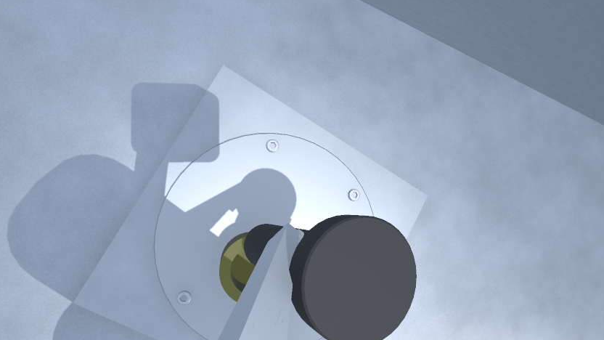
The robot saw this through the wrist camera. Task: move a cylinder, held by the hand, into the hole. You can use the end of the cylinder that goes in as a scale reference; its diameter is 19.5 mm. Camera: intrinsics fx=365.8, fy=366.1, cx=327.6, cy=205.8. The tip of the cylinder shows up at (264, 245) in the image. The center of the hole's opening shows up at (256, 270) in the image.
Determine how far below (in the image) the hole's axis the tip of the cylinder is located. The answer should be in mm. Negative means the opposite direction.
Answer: -11.7
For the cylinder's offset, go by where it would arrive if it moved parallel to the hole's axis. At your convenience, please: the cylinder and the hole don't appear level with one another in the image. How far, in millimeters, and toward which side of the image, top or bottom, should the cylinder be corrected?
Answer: Toward the bottom, 11.7 mm
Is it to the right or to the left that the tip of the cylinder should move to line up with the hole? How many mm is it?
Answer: left, 3.5 mm
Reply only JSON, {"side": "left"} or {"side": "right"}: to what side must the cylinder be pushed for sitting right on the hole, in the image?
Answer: {"side": "left"}
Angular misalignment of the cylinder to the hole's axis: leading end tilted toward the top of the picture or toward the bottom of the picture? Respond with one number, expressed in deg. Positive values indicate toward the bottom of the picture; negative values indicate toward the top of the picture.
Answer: -1
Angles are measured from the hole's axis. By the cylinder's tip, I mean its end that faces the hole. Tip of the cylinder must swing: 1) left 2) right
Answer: 2
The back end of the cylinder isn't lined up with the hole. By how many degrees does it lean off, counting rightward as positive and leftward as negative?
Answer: +9°
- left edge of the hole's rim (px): (230, 271)
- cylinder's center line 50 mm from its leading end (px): (304, 259)
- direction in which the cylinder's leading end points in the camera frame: [-0.42, 0.00, 0.91]
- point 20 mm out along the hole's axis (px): (259, 277)
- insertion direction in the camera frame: [-0.26, 0.02, 0.96]
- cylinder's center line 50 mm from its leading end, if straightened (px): (279, 257)
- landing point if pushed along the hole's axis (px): (263, 244)
